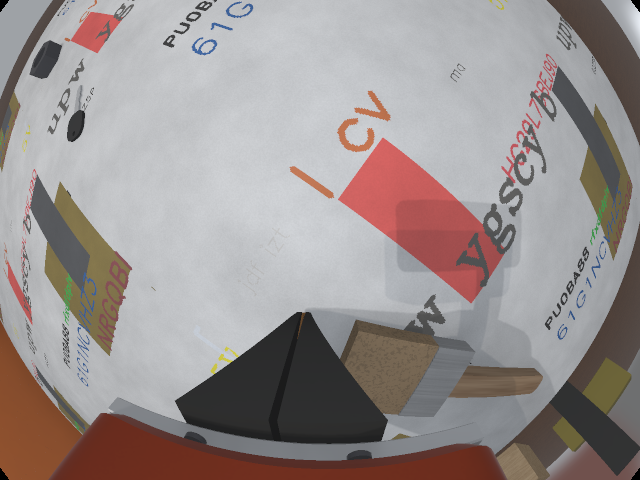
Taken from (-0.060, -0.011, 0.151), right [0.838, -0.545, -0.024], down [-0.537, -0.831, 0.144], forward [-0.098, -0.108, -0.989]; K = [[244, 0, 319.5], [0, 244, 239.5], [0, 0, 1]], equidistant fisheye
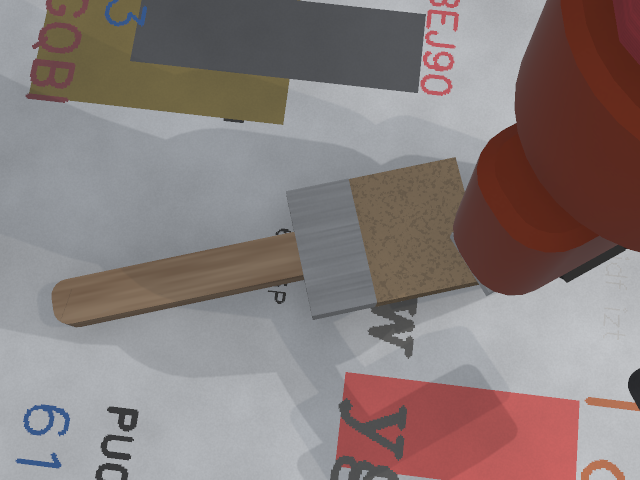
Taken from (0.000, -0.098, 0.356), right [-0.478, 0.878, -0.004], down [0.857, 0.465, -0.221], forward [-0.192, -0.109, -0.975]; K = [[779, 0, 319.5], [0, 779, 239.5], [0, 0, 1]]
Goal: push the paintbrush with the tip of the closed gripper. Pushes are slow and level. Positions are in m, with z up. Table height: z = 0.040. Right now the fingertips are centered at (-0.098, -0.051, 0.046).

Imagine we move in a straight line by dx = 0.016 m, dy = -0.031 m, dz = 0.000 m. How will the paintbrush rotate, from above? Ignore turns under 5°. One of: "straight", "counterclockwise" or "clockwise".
straight
